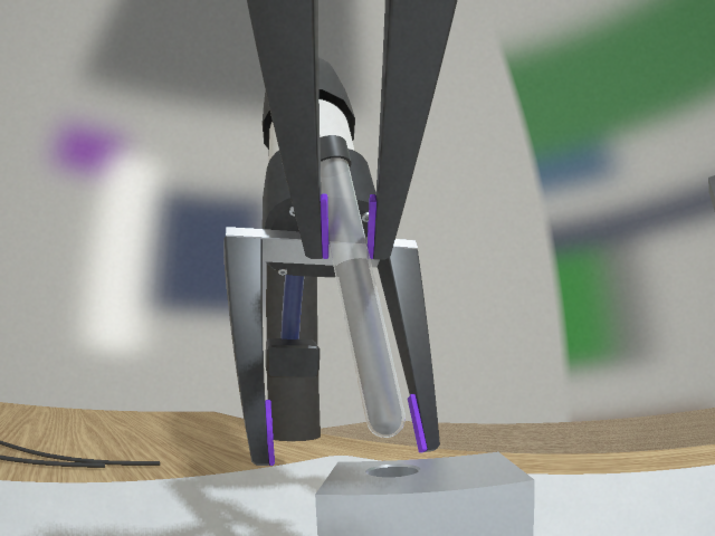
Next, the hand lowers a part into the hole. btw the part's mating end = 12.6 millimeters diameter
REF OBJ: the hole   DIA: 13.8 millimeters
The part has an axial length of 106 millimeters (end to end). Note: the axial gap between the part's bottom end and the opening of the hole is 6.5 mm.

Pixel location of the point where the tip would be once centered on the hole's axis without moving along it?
[392, 447]
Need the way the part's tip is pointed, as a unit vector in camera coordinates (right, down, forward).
[0.21, 0.94, -0.26]
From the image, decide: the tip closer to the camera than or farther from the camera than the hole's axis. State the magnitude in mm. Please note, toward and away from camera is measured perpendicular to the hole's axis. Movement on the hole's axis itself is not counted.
Farther, 20 mm
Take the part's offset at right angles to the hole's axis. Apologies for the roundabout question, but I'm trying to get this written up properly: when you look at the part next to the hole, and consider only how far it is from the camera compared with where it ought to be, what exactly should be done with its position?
Move it closer to the camera
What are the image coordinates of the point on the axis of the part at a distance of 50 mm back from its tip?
[357, 287]
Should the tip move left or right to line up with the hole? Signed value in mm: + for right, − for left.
1
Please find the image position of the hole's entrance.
[393, 470]
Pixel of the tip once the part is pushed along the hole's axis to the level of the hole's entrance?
[390, 455]
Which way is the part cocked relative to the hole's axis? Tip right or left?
Right
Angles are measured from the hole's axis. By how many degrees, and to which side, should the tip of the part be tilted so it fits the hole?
10° to the left
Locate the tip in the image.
[389, 436]
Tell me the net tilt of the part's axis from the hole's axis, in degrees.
10°
